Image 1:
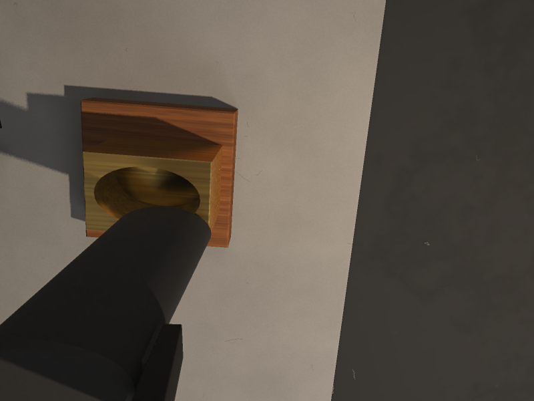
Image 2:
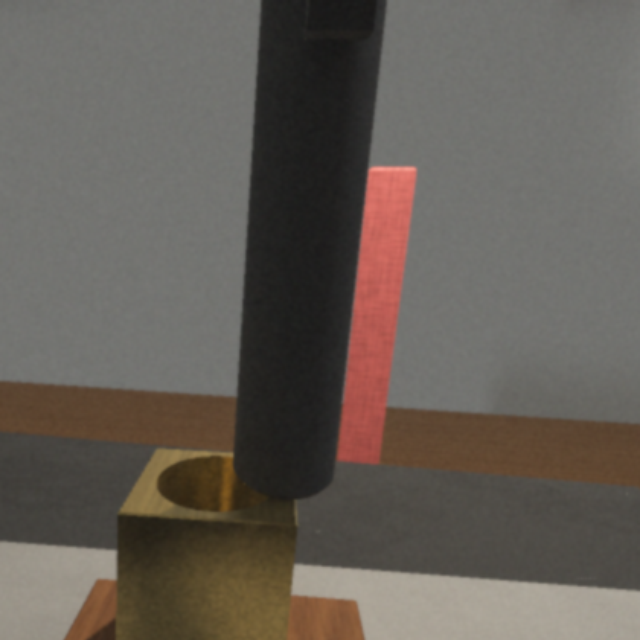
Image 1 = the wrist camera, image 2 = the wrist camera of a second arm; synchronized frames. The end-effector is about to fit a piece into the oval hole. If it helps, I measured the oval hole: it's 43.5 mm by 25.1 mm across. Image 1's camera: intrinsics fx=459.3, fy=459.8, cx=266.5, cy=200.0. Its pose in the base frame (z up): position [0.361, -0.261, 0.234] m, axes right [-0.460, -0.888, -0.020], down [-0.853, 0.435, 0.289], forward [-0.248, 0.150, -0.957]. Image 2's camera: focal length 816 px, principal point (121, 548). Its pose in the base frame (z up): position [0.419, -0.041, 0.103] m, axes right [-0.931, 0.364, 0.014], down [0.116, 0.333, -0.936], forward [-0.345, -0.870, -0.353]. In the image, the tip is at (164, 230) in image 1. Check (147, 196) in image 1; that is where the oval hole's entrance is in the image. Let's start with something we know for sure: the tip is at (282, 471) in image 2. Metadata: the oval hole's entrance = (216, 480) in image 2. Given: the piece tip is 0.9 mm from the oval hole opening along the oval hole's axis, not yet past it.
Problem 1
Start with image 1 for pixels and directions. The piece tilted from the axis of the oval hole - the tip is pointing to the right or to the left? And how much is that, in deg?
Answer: Right, 2°
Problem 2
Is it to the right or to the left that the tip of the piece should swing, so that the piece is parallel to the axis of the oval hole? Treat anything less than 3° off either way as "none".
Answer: none
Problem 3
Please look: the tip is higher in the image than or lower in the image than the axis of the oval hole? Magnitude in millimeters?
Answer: Lower, 14.2 mm
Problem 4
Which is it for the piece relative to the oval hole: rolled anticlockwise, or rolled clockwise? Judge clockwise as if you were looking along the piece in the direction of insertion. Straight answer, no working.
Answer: Anticlockwise
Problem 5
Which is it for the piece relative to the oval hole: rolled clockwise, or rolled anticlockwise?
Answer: Anticlockwise
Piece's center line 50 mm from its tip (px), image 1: (120, 286)
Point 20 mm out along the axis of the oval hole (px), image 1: (132, 212)
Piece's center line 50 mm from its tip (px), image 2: (303, 225)
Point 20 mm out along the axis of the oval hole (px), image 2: (221, 386)
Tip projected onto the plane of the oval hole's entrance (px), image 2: (281, 475)
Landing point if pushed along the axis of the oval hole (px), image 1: (164, 229)
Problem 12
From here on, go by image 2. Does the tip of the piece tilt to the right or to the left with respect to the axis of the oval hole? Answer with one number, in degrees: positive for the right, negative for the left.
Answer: 0
